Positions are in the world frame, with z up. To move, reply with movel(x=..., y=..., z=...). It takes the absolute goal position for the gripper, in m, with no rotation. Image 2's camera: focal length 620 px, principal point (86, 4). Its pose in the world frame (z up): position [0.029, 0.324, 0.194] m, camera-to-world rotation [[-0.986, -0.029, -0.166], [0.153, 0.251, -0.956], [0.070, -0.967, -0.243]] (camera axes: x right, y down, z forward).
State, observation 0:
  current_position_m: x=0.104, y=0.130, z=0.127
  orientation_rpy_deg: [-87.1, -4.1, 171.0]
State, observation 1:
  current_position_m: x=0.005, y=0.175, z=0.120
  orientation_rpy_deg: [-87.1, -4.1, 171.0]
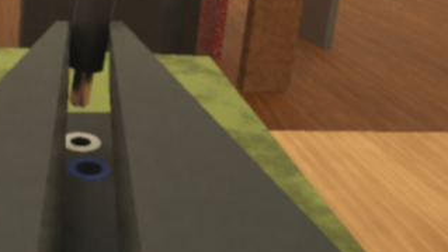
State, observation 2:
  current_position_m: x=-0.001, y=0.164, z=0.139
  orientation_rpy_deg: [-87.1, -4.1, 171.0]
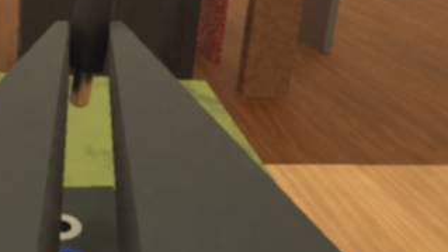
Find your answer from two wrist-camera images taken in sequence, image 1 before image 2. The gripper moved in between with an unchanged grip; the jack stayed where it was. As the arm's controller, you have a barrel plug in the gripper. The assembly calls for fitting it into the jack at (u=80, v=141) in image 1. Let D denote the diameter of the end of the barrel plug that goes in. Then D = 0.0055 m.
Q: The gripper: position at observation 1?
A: x=0.005, y=0.175, z=0.120
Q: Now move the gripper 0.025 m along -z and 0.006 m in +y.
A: movel(x=-0.001, y=0.170, z=0.114)
